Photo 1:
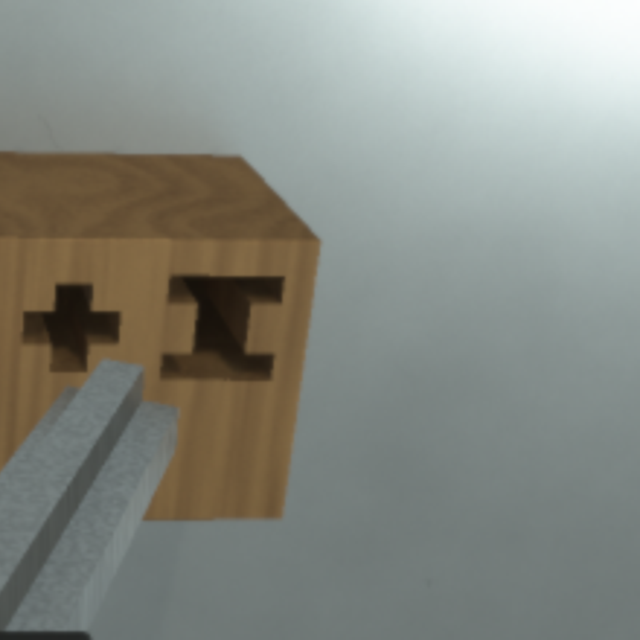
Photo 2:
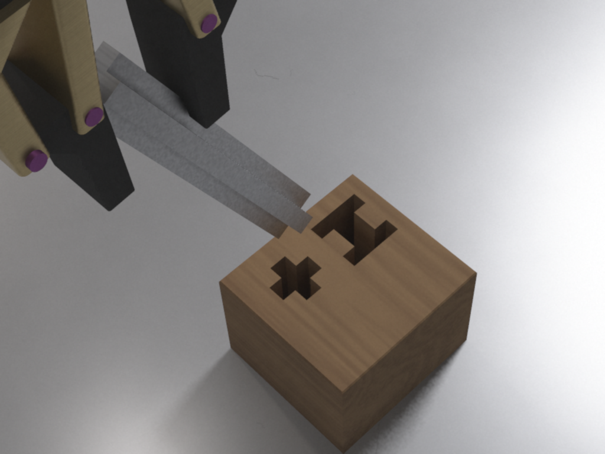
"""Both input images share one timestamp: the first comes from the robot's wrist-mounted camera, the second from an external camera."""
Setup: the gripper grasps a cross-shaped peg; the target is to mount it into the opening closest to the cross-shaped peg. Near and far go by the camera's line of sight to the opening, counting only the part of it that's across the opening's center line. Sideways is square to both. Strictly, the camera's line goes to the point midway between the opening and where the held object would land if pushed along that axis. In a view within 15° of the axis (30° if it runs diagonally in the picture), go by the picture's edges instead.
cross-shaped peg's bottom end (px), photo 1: (121, 416)
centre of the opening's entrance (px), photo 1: (71, 328)
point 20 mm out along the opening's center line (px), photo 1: (93, 390)
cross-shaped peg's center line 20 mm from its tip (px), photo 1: (81, 480)
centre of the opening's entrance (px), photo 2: (295, 277)
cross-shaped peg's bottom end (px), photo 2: (287, 211)
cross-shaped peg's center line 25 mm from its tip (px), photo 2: (248, 184)
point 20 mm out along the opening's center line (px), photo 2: (292, 242)
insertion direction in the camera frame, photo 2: [0.04, 0.57, 0.82]
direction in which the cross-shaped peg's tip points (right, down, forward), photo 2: [0.43, 0.29, 0.86]
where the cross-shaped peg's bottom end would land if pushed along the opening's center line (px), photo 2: (292, 269)
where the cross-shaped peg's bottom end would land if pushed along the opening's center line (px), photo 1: (81, 312)

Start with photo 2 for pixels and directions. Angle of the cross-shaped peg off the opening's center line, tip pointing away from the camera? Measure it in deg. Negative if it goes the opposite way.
14

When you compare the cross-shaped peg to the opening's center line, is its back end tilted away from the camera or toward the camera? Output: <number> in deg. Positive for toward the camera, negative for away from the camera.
14

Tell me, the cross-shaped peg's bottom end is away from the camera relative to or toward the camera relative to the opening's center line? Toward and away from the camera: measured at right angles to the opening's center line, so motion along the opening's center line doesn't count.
away

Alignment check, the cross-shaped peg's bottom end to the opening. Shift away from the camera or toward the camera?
toward

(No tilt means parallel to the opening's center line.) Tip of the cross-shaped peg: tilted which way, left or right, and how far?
24° to the right

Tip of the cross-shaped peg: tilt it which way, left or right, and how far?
24° to the left

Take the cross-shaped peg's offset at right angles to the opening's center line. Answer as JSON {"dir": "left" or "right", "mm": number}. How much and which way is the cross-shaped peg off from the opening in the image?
{"dir": "left", "mm": 1}

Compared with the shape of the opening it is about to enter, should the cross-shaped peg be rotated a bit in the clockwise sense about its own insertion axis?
Yes
